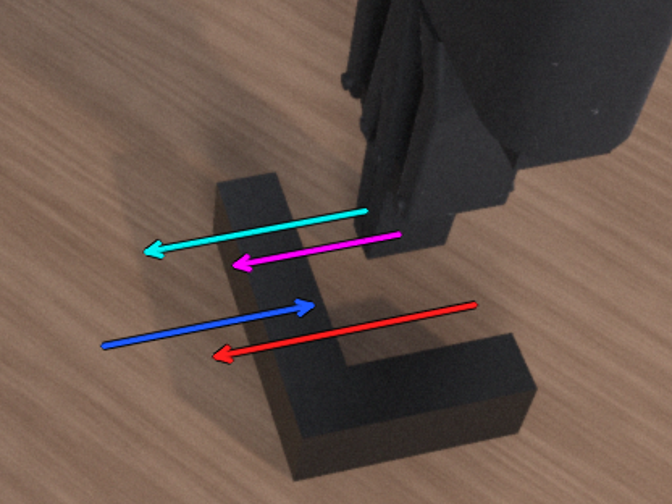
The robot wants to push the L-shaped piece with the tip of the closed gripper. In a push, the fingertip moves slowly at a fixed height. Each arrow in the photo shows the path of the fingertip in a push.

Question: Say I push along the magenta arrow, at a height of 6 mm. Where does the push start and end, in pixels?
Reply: From (399, 234) to (235, 265)

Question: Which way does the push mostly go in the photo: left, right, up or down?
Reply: left

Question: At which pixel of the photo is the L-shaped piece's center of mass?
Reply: (336, 348)

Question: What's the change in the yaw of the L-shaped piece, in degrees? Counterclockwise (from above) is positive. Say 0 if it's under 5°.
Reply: 28
